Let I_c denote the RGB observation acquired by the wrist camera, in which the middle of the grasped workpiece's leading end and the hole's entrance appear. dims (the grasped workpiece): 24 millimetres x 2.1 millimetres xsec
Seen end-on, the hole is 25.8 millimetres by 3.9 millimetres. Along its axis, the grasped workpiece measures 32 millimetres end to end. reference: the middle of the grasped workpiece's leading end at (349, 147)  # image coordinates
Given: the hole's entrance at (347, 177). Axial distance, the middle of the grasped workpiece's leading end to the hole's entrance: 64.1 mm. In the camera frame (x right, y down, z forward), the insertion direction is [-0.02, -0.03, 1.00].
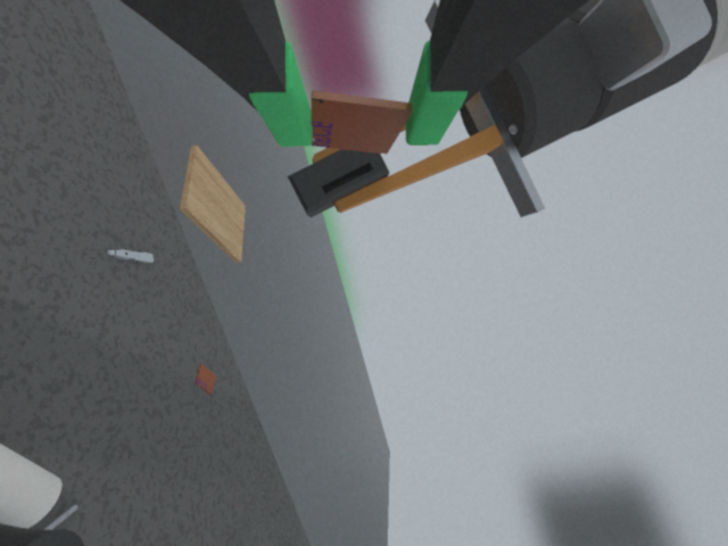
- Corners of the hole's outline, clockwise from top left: (321, 186), (369, 162), (373, 169), (325, 193)

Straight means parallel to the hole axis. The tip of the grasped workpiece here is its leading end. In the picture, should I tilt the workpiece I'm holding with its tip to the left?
No

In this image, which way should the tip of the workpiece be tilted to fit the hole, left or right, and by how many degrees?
Right, 7 degrees

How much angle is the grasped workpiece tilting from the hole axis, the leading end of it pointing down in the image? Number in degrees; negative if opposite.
3

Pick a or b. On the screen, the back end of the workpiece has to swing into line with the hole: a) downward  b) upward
a

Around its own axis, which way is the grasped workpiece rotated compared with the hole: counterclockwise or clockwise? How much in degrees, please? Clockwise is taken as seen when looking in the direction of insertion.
Clockwise, 31°

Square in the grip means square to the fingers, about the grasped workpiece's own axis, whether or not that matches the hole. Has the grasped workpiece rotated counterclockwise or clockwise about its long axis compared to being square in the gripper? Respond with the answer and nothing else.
Clockwise
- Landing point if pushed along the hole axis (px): (351, 185)
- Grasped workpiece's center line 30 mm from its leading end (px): (362, 104)

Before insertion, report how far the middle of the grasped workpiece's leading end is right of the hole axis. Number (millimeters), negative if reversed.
2

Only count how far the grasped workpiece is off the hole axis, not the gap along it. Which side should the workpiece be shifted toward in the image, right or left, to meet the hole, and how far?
Left, 2 mm

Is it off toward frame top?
No

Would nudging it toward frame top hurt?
No
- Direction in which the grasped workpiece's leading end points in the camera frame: [-0.13, 0.02, 0.99]
